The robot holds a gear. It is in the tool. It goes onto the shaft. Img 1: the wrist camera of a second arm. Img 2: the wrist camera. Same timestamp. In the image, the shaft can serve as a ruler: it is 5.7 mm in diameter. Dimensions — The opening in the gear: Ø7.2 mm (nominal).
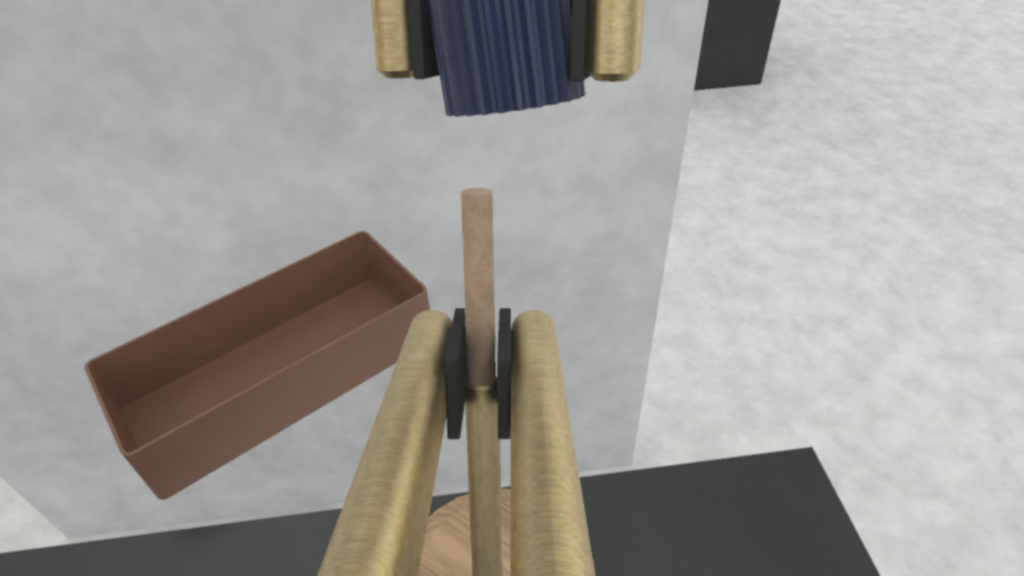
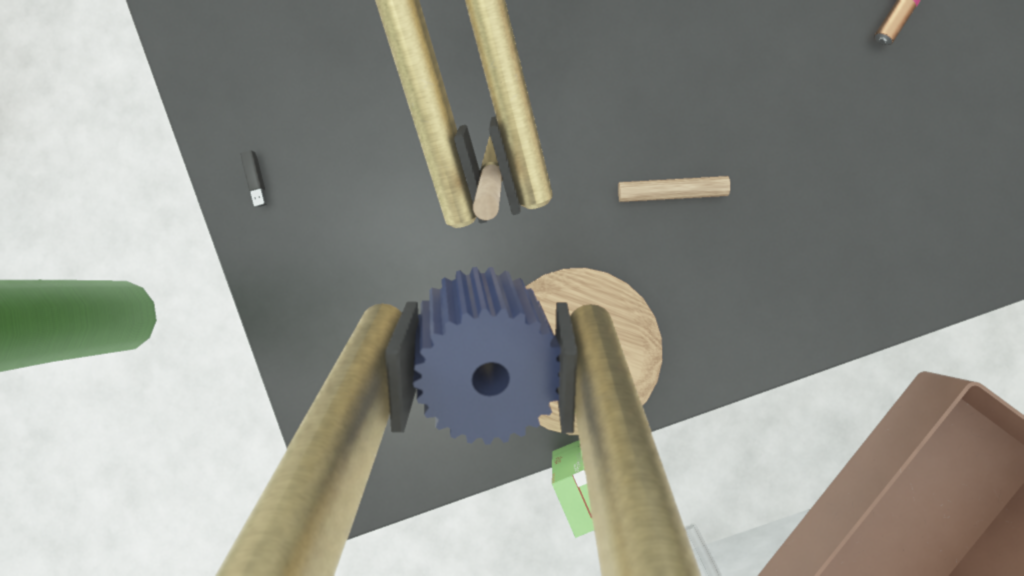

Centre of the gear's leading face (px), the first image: (515, 104)
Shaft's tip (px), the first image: (476, 191)
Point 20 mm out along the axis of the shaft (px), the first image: (473, 74)
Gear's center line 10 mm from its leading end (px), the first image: (508, 52)
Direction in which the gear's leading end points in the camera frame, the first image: [0.14, 0.93, 0.35]
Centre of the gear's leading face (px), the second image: (480, 327)
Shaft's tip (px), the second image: (485, 207)
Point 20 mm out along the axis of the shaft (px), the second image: (481, 232)
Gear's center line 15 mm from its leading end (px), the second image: (486, 358)
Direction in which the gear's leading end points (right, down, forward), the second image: [-0.13, -0.35, 0.93]
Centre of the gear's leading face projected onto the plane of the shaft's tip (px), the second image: (483, 306)
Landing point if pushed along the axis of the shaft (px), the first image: (515, 164)
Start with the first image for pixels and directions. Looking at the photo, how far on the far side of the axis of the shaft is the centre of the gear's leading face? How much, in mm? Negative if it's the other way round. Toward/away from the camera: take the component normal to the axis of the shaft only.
22.8
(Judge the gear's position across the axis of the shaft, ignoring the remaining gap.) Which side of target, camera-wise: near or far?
Far.
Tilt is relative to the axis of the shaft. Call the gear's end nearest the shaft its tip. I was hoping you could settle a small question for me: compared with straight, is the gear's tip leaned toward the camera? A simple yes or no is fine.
Yes
